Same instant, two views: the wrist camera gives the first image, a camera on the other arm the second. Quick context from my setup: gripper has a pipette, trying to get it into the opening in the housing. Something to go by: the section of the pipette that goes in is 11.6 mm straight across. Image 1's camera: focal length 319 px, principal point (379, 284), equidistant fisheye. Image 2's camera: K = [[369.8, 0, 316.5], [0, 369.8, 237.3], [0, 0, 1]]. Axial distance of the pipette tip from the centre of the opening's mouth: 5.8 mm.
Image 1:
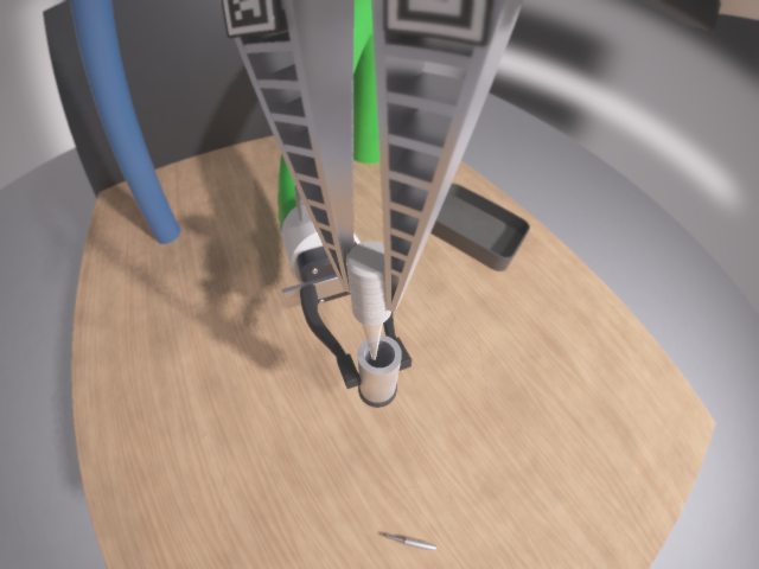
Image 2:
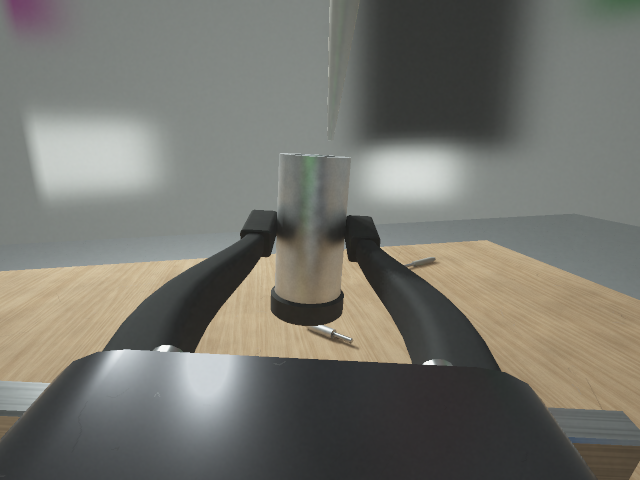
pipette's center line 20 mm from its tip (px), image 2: (335, 84)
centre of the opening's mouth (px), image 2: (315, 155)
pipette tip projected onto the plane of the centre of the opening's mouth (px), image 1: (373, 362)
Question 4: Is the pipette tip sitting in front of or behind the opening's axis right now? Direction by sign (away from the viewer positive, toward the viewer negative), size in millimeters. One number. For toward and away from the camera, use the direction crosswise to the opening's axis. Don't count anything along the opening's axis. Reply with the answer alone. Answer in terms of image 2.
4.0
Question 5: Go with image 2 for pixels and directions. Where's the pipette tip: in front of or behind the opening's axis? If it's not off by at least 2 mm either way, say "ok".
behind
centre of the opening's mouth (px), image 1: (379, 354)
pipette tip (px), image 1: (373, 358)
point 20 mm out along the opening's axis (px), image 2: (318, 98)
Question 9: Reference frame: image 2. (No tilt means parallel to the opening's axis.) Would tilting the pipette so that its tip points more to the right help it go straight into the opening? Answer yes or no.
yes
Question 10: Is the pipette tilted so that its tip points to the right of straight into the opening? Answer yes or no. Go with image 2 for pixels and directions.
no
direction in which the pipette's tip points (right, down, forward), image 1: [0.00, 0.60, 0.80]
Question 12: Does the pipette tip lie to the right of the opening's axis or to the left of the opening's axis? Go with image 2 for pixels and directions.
right
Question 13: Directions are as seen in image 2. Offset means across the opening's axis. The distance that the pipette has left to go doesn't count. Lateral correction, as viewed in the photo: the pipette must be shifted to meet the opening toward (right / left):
Left
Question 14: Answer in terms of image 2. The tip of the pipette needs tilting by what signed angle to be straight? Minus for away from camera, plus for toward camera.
-2°
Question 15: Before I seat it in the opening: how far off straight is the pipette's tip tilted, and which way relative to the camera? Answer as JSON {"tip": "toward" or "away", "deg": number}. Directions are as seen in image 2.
{"tip": "toward", "deg": 2}
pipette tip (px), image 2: (330, 140)
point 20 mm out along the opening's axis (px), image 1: (380, 337)
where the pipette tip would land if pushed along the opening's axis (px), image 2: (329, 156)
